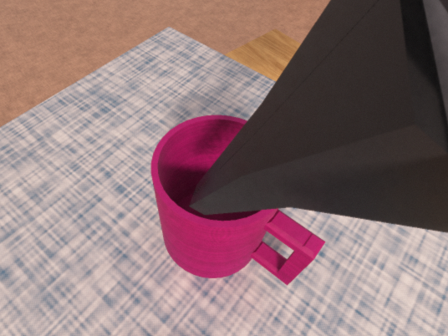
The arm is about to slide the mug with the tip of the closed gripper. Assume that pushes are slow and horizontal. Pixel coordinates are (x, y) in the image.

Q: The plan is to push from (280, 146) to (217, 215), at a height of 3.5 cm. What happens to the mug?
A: It slides along with almost no turn.
